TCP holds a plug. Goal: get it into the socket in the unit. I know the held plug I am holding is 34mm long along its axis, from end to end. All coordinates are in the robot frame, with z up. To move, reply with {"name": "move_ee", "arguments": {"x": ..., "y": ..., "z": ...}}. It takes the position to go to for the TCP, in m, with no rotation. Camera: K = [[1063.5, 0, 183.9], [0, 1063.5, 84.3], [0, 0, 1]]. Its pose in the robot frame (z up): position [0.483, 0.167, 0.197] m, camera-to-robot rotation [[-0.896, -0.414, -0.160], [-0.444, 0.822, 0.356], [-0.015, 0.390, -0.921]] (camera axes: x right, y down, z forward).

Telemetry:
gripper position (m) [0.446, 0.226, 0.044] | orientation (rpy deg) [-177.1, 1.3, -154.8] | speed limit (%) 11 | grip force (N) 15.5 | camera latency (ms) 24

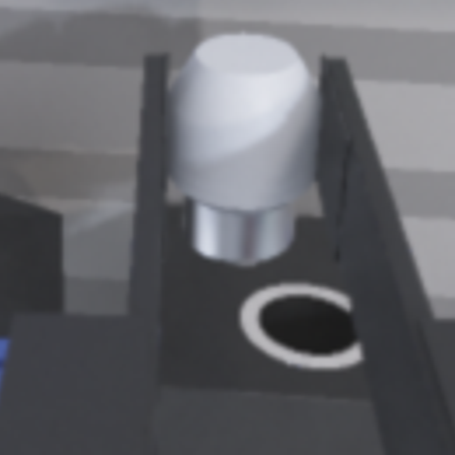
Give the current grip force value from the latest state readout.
15.5 N
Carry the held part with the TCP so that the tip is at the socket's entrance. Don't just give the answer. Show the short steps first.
Now at [0.446, 0.226, 0.044]
Move by [-0.020, 0.011, -0.004]
x: 0.446 - 0.020 = 0.426
y: 0.226 + 0.011 = 0.237
z: 0.044 - 0.004 = 0.040
Final answer: {"name": "move_ee", "arguments": {"x": 0.426, "y": 0.237, "z": 0.040}}
